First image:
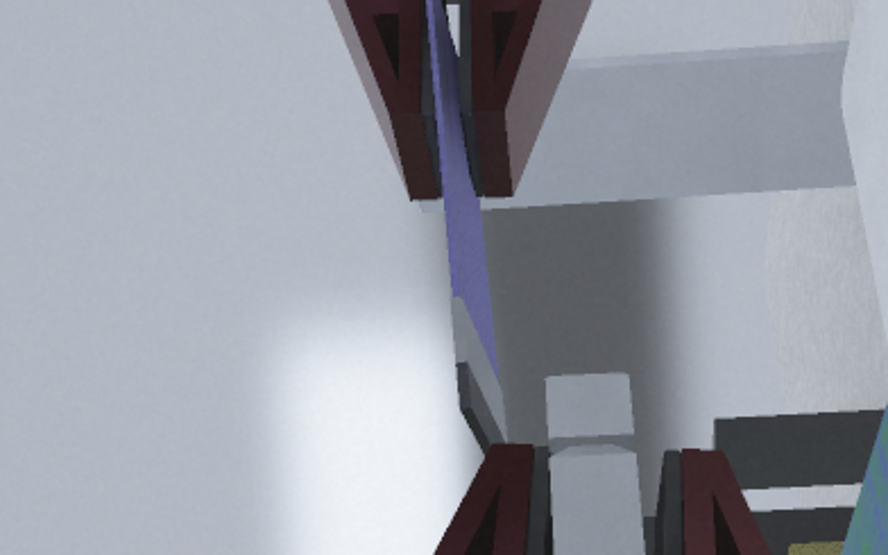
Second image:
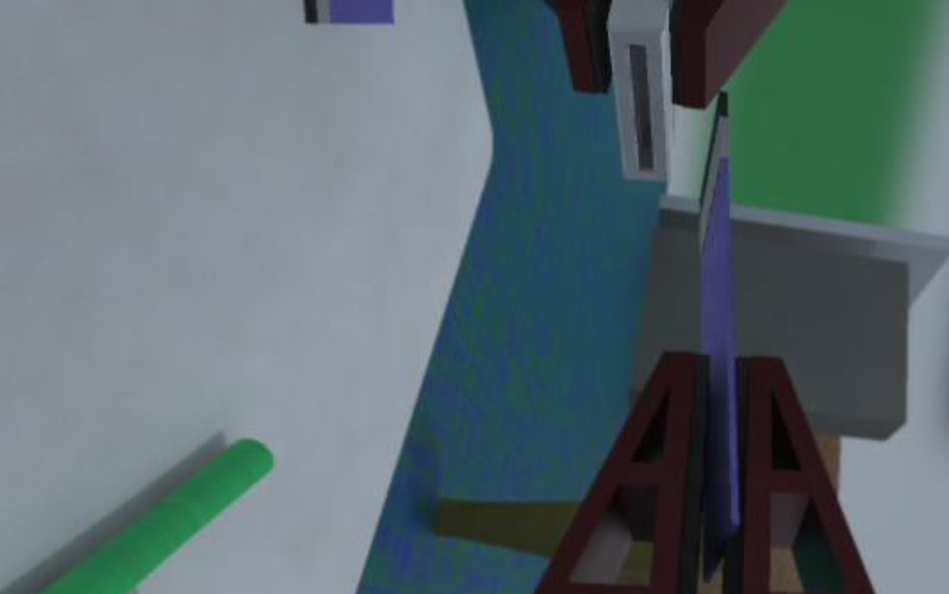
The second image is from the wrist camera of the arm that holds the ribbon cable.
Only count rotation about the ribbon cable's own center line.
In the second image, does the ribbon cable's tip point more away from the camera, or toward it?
away

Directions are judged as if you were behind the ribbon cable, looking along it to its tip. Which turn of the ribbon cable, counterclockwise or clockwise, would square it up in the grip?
counterclockwise

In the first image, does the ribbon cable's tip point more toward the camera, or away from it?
toward

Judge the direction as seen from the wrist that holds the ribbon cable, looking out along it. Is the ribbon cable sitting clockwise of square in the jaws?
yes

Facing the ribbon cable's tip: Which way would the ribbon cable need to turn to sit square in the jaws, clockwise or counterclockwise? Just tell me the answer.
clockwise
